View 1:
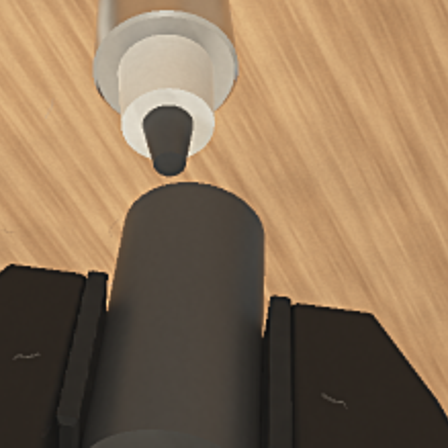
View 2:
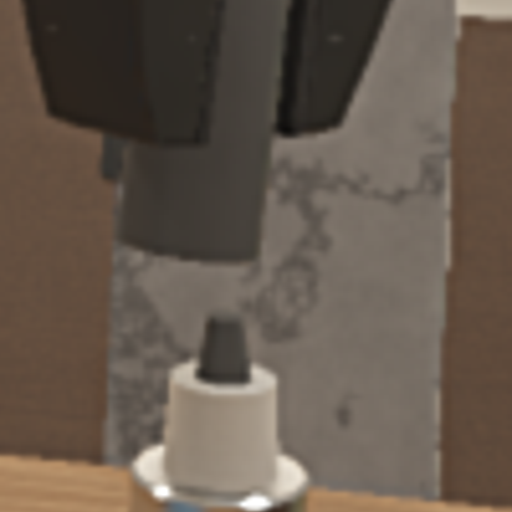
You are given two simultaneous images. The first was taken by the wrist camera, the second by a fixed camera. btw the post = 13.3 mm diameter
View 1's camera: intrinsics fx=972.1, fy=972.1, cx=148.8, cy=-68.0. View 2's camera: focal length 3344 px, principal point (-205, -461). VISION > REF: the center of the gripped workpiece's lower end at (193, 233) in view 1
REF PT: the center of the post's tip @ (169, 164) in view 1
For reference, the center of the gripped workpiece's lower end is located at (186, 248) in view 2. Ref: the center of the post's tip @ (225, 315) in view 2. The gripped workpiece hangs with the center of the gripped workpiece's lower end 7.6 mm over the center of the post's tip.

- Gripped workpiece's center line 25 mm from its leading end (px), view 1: (173, 430)
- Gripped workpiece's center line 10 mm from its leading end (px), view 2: (196, 160)
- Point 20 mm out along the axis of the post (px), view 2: (232, 142)
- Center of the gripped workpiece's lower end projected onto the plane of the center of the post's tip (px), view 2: (184, 313)
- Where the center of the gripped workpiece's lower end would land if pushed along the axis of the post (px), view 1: (190, 187)
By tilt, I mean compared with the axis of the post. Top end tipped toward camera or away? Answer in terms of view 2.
away
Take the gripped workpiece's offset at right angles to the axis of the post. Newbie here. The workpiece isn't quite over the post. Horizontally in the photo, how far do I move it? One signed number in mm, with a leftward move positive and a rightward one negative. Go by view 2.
-4.7 mm
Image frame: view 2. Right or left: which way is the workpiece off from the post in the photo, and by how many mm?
Left, 4.7 mm
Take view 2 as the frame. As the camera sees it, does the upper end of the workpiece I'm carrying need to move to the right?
No
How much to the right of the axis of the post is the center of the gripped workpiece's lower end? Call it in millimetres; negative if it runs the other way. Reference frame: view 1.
2.5
